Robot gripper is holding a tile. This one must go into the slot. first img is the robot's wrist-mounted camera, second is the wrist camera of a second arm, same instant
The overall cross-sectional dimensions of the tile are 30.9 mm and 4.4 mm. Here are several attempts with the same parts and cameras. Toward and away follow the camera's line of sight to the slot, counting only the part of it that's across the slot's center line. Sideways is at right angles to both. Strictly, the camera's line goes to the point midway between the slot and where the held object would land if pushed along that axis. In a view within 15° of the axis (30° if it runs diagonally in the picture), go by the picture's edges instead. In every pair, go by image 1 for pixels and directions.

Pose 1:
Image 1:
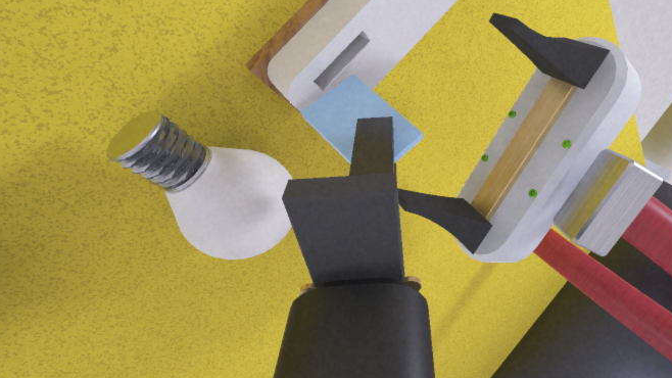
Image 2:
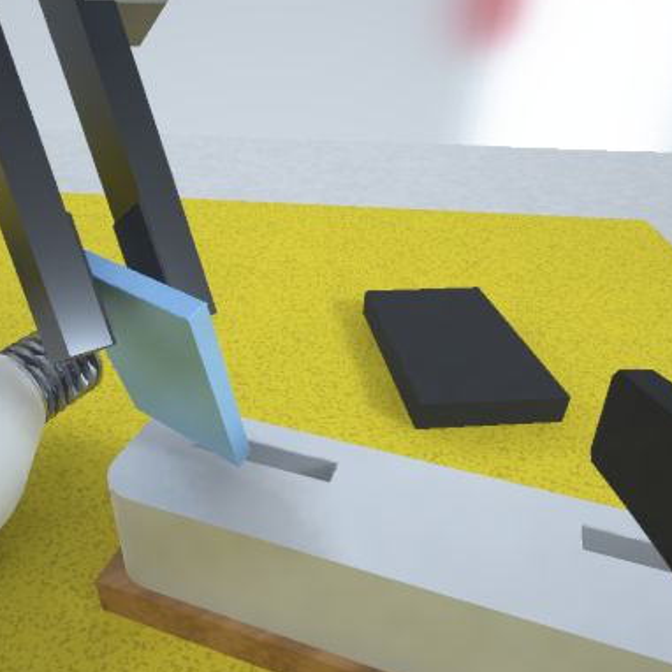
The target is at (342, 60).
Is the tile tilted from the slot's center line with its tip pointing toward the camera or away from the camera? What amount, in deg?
Toward, 19.8°
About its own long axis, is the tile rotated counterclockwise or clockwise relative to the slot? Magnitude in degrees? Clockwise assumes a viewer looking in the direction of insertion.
Clockwise, 15.0°

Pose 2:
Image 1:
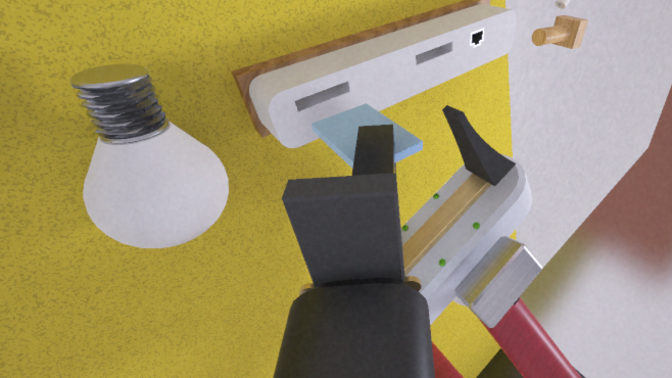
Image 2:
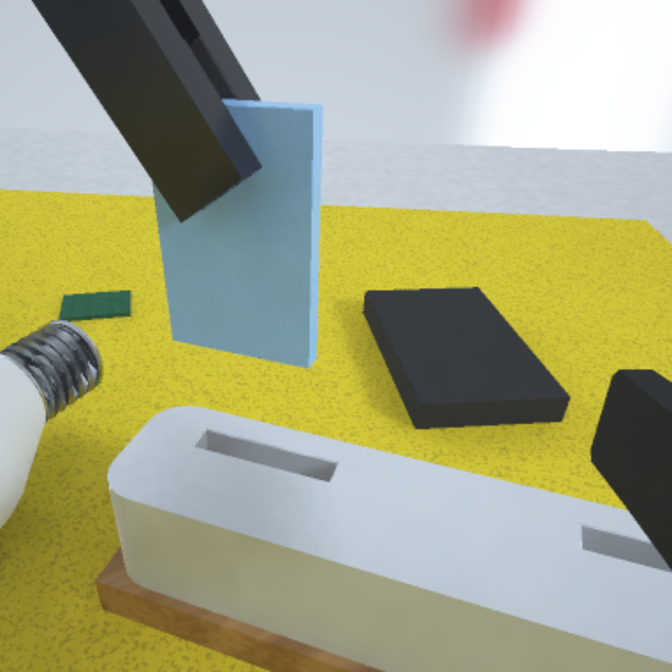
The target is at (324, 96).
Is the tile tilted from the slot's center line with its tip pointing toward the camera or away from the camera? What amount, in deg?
Away, 0.9°
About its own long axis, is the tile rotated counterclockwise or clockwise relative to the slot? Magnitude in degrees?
Clockwise, 2.2°

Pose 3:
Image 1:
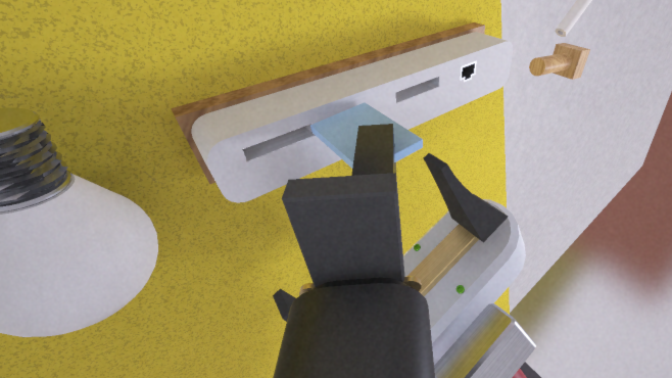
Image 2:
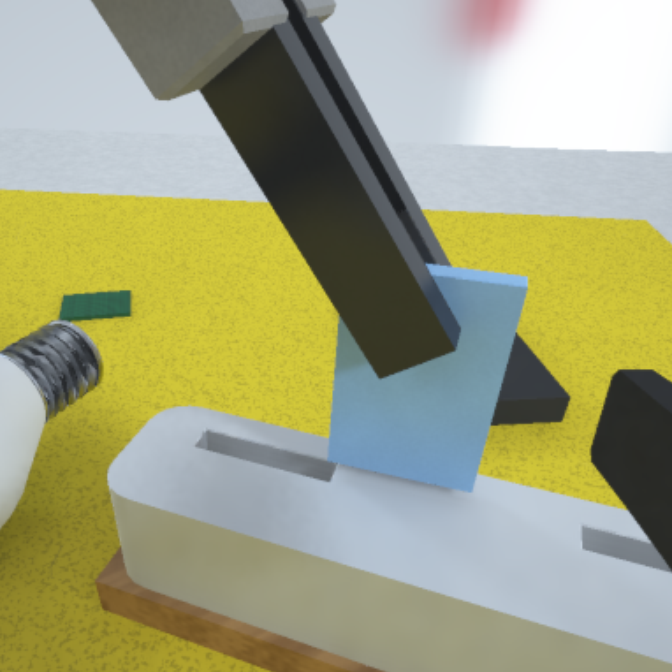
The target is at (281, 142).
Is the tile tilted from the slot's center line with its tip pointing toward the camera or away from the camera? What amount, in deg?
0.0°
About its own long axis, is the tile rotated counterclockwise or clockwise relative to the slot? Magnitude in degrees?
Counterclockwise, 2.6°

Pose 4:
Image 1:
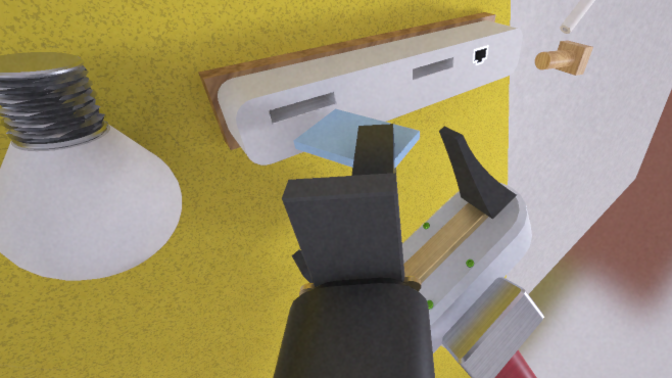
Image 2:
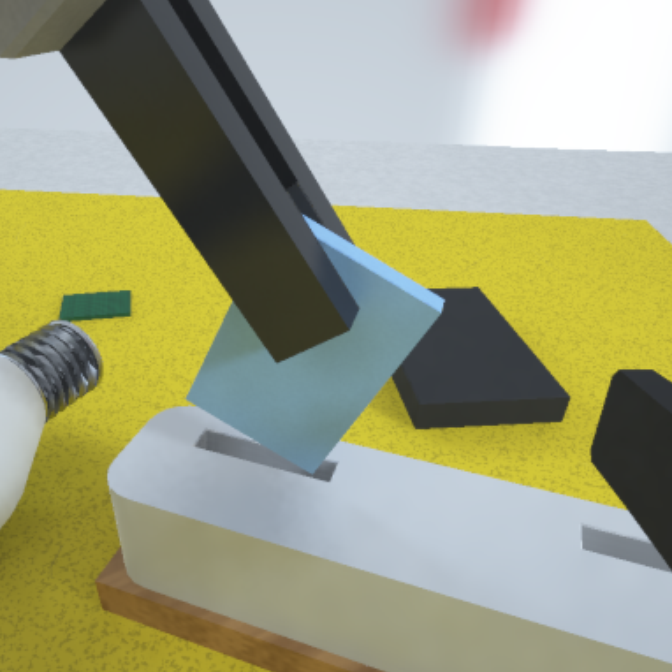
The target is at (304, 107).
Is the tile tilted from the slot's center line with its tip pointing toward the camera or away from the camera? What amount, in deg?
Toward, 15.5°
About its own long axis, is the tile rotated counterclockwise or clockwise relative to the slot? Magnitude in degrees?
Counterclockwise, 2.6°

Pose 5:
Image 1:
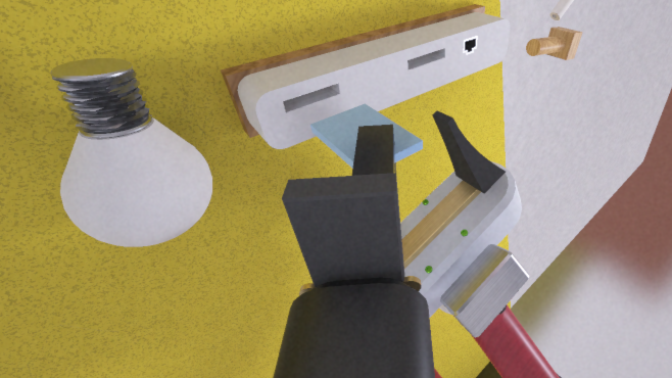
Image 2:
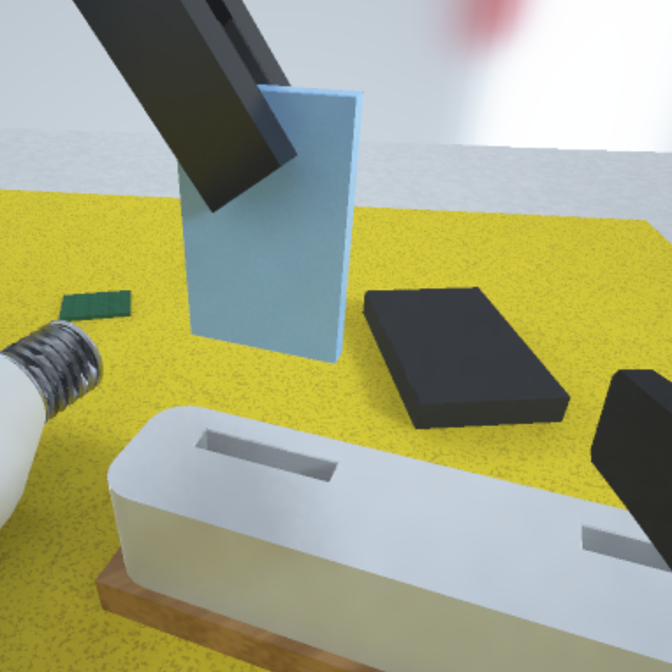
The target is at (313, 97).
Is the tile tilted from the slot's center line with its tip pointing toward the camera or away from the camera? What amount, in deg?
0.0°
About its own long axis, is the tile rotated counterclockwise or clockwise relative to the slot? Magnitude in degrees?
0.0°

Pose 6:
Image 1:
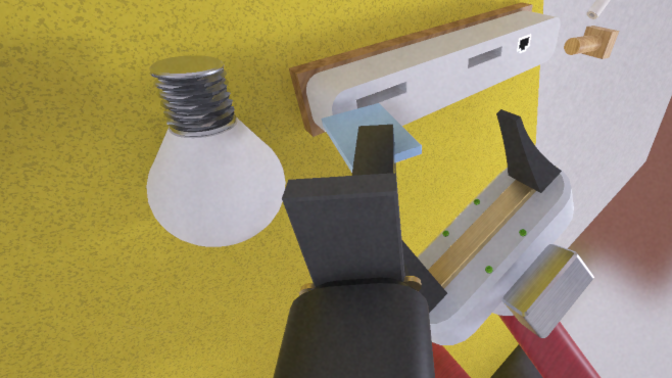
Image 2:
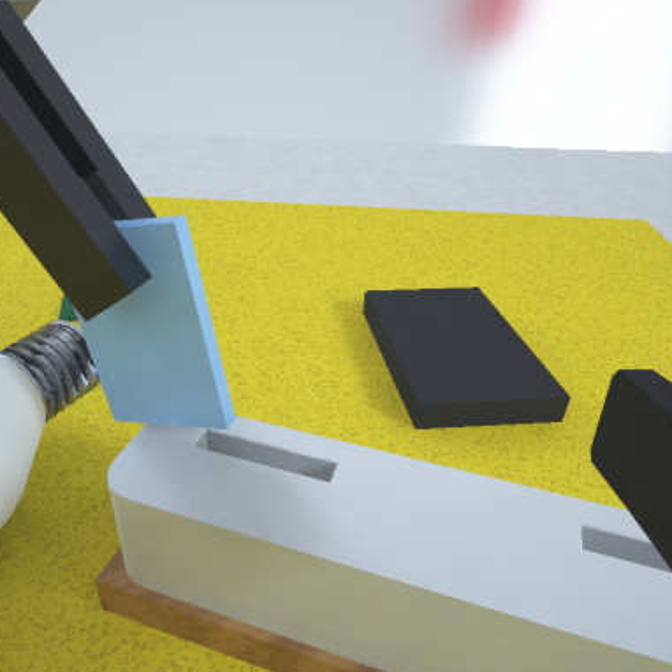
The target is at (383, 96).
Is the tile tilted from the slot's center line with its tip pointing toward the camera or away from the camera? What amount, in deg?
Away, 8.6°
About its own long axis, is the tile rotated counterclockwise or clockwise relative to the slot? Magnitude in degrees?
0.0°
